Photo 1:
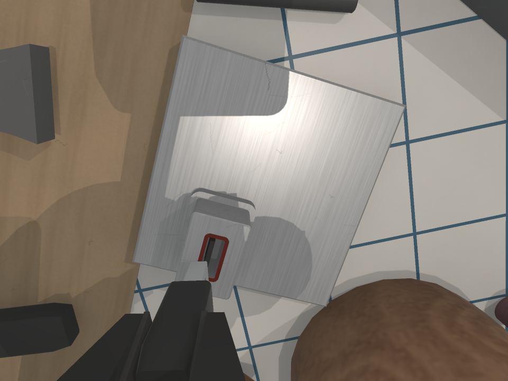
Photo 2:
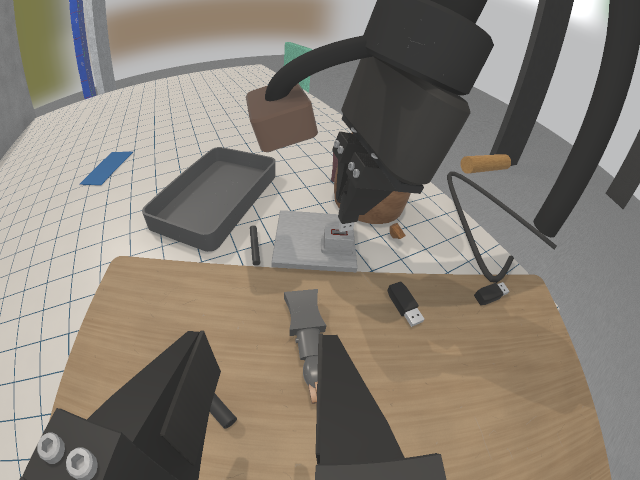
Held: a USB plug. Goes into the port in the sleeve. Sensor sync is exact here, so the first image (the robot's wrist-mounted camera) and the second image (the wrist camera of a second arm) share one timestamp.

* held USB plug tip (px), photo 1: (200, 281)
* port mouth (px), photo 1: (211, 258)
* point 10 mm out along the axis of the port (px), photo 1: (208, 276)
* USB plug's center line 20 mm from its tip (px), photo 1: (186, 328)
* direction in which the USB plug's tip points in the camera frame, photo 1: [0.01, -0.27, 0.96]
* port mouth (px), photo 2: (339, 232)
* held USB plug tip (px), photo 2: (345, 229)
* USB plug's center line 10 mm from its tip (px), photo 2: (347, 220)
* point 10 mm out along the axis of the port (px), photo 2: (340, 223)
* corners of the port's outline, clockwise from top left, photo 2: (332, 229), (346, 230), (346, 234), (332, 233)
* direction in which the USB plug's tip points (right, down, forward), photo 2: [-0.09, 0.67, 0.74]
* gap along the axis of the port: 5.5 mm
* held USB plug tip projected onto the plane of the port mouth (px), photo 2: (344, 233)
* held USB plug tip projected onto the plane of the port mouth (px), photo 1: (202, 270)
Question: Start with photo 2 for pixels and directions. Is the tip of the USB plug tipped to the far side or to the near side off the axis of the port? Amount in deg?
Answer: 3 degrees to the far side
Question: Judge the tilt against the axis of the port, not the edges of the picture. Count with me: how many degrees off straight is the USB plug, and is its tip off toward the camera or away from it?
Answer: 3 degrees, away from the camera.
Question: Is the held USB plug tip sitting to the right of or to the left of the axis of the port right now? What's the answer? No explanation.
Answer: right
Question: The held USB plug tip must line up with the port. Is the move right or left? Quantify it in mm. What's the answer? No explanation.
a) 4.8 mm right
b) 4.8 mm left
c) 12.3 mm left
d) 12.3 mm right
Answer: b
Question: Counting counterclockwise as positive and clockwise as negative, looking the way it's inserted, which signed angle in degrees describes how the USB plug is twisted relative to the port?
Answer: 19°
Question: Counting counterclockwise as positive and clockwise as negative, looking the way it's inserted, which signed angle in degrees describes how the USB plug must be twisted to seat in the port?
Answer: -19°
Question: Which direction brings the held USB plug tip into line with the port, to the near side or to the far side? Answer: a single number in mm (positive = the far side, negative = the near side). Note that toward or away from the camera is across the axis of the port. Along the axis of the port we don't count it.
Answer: 0.7
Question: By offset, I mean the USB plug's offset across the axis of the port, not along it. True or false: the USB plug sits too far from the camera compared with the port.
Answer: False
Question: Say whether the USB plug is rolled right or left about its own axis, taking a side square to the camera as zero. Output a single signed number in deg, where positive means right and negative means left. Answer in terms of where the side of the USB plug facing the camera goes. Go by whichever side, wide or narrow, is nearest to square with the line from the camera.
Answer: 30
